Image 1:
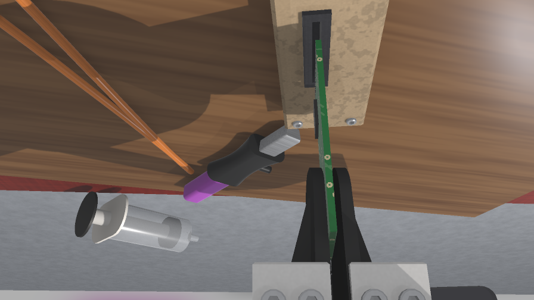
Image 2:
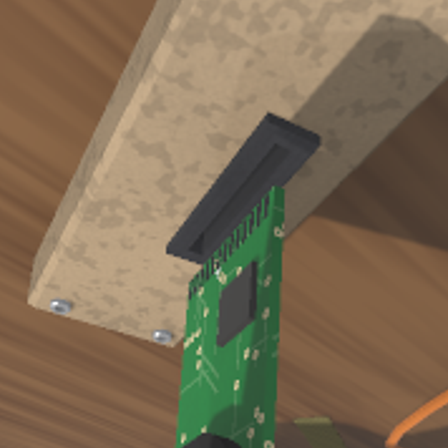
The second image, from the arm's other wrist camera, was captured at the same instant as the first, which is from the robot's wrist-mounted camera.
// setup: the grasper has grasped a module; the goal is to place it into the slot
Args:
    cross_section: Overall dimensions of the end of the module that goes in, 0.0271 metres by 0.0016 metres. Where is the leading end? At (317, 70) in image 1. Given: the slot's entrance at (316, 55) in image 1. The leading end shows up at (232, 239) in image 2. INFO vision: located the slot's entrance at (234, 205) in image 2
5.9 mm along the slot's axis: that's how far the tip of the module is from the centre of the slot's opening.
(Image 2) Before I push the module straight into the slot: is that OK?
Yes. It's lined up and straight, so push it straight in.

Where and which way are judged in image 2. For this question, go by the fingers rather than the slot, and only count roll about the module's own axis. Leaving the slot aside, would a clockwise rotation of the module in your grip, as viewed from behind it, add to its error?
No

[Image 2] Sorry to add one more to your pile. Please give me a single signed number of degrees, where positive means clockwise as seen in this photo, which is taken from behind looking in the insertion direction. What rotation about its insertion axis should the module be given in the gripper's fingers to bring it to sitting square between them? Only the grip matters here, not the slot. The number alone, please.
6
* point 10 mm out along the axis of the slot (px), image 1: (318, 80)
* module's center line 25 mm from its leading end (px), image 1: (323, 141)
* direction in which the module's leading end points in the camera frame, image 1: [0.00, -0.89, 0.47]
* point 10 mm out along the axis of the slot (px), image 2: (230, 263)
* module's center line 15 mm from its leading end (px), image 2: (226, 330)
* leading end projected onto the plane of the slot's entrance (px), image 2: (234, 205)
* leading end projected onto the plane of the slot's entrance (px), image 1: (316, 55)
